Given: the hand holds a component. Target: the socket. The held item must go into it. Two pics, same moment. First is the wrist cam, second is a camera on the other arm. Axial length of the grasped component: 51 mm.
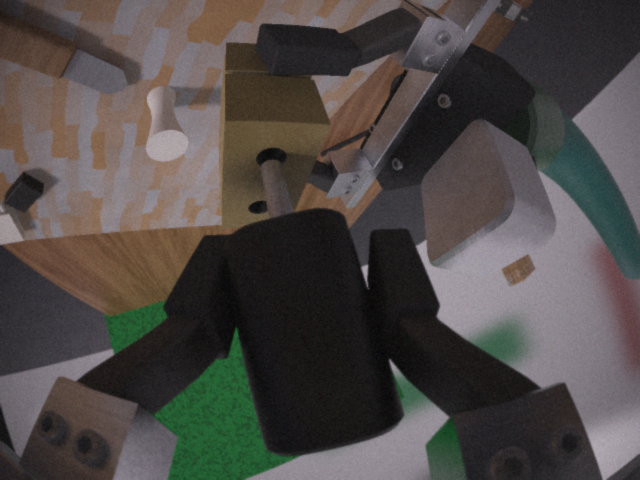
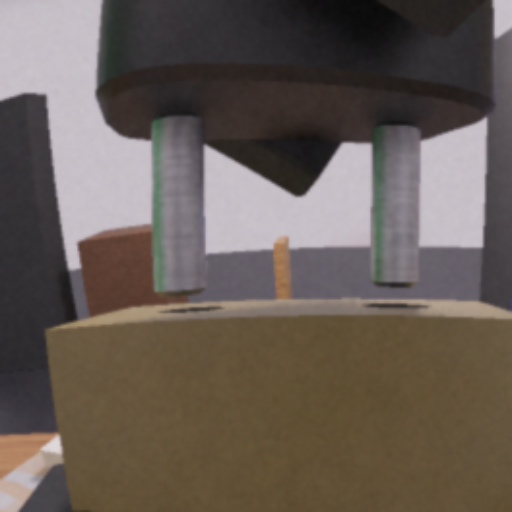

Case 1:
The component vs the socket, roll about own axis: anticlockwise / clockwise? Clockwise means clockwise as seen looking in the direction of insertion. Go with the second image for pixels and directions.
Anticlockwise

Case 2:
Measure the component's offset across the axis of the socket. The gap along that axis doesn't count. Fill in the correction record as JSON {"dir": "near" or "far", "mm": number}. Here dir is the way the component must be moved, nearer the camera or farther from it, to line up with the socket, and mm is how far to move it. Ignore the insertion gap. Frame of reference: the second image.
{"dir": "far", "mm": 2.8}

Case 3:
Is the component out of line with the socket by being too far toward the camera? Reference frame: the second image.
Yes

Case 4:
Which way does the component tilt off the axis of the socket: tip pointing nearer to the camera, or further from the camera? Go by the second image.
Further

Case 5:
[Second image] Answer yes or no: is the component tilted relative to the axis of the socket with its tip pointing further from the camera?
Yes

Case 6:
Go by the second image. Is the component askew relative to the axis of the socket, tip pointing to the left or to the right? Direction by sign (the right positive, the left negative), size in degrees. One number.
0
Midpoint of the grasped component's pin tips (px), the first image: (278, 190)
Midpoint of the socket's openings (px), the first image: (265, 185)
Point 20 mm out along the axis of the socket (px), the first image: (278, 266)
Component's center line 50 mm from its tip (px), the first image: (334, 419)
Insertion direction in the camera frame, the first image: [-0.22, -0.89, 0.39]
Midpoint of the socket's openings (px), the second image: (291, 306)
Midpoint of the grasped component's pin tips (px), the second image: (292, 288)
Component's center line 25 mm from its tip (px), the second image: (293, 16)
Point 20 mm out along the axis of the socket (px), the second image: (290, 95)
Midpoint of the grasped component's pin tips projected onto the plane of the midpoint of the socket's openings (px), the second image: (292, 308)
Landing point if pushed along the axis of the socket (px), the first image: (277, 184)
